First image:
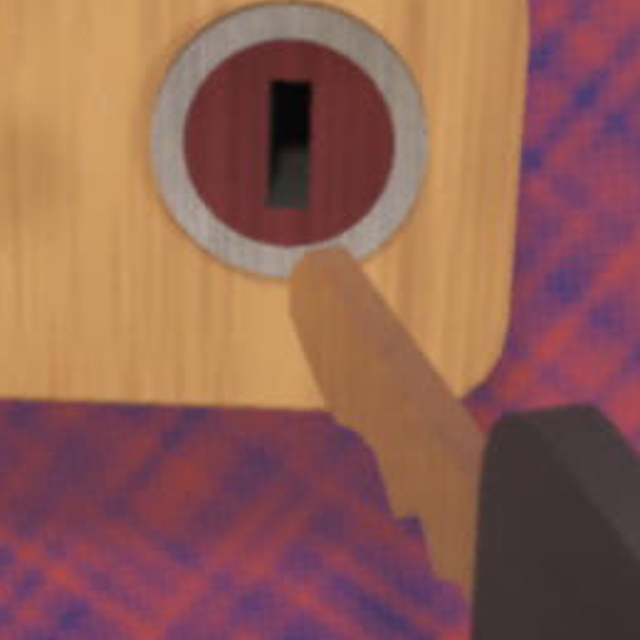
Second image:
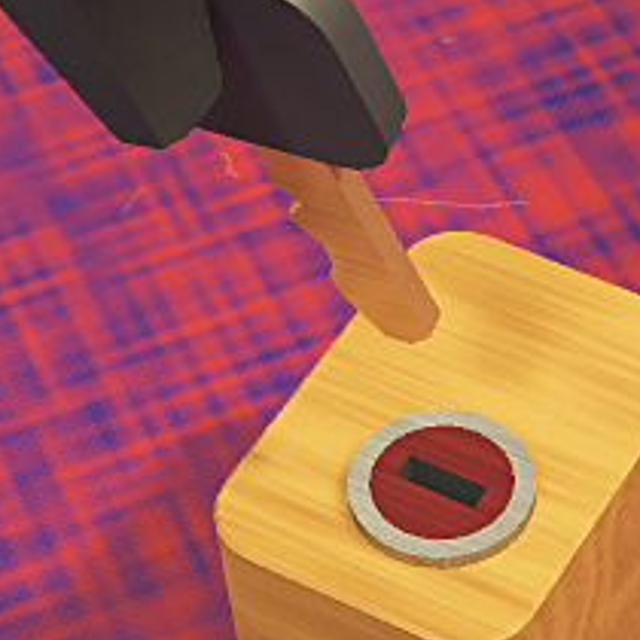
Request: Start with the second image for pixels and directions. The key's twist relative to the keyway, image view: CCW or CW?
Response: CCW
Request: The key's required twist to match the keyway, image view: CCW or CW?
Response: CW
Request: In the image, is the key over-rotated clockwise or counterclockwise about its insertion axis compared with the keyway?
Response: counterclockwise
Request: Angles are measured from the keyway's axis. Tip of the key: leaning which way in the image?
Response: Right
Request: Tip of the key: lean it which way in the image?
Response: Left
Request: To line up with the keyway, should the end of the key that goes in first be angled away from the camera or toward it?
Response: toward
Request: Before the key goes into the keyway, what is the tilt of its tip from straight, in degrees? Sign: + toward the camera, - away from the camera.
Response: -13°
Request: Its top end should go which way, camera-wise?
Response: Away from the camera.
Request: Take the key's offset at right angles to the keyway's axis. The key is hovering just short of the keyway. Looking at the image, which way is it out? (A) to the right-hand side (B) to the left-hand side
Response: B
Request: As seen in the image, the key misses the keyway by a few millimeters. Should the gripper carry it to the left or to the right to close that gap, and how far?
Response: To the right, 3 mm
